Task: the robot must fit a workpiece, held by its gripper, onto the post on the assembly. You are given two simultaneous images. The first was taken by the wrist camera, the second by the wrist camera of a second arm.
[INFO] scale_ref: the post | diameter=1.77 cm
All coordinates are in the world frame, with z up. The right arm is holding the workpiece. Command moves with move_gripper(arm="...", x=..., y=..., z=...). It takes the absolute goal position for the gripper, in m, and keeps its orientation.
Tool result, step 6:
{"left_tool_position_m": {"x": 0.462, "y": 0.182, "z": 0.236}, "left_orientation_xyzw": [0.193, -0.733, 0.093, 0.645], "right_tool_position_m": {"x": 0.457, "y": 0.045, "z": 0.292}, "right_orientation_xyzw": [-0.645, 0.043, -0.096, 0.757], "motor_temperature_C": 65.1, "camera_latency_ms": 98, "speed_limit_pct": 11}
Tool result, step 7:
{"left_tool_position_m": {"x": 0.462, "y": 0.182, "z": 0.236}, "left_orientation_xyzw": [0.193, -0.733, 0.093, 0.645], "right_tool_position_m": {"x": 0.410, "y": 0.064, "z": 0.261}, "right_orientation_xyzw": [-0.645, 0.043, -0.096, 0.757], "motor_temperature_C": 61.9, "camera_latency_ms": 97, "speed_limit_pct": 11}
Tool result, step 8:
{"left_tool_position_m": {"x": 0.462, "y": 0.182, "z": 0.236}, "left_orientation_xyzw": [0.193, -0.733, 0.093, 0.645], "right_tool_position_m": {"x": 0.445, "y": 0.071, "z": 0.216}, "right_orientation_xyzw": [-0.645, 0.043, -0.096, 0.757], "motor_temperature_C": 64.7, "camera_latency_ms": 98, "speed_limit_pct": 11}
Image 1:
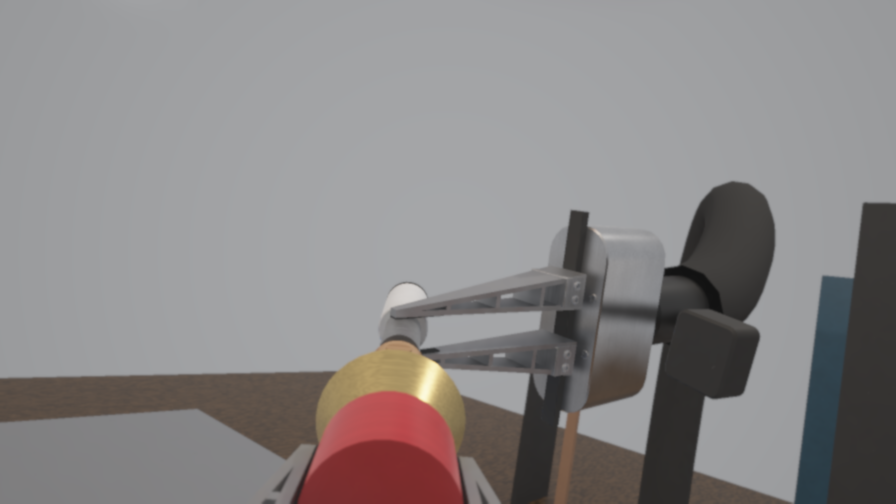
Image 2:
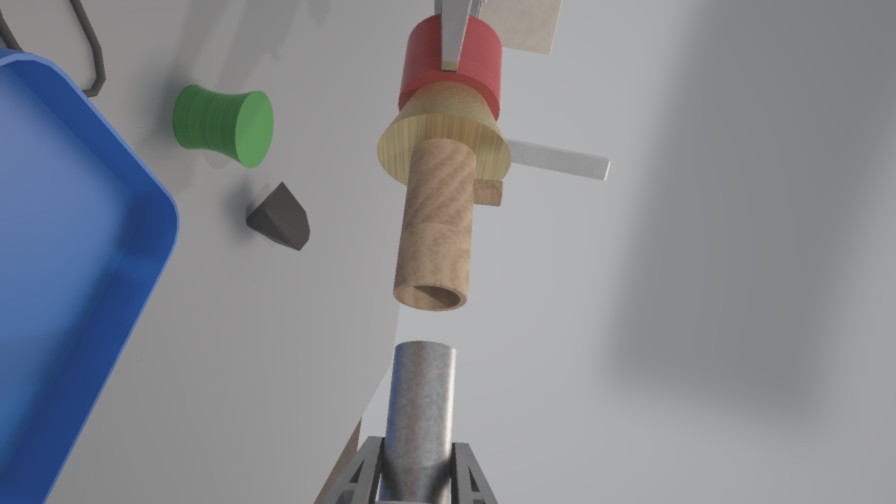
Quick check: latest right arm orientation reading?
[-0.645, 0.043, -0.096, 0.757]

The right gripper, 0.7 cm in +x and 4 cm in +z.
move_gripper(arm="right", x=0.452, y=0.071, z=0.256)
